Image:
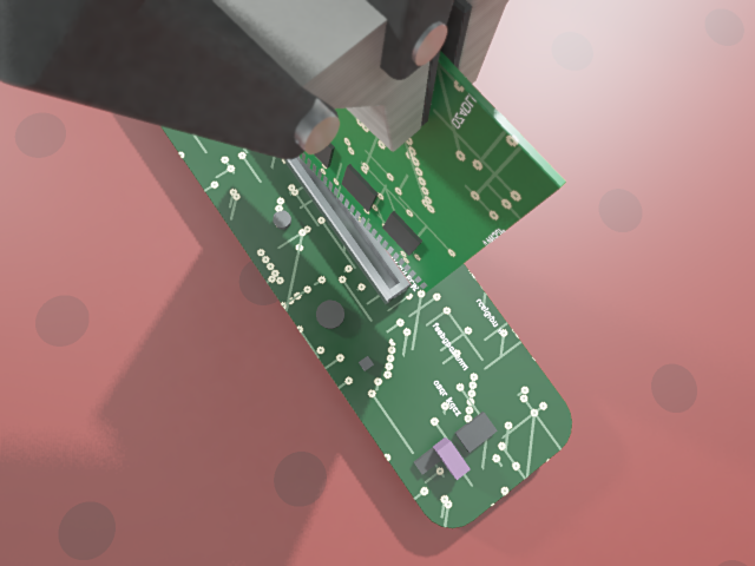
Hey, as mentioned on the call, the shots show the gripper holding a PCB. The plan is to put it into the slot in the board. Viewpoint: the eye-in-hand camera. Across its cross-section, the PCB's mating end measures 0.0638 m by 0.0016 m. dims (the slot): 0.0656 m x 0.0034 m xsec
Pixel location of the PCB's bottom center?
x=342, y=199
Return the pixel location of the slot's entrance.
x=325, y=188
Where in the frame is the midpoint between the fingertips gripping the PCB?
x=390, y=73
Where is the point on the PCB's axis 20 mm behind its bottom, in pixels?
x=355, y=159
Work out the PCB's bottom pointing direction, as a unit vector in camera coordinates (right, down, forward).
[-0.22, 0.26, 0.94]
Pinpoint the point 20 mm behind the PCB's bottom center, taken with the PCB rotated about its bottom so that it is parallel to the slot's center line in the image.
x=341, y=167
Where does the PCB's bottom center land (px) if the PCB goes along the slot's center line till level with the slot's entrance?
x=342, y=209
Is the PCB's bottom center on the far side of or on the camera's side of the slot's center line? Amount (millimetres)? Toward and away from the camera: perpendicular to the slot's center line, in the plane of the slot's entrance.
6.3 mm to the camera's side
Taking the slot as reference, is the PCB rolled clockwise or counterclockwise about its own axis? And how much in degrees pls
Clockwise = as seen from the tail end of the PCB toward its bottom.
8 degrees counterclockwise
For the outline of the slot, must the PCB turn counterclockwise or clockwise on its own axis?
clockwise
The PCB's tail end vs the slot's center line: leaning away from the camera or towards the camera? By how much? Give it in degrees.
5 degrees away
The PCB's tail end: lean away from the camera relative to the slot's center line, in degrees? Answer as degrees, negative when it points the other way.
5
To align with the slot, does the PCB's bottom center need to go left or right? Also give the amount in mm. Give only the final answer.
4.2 mm left
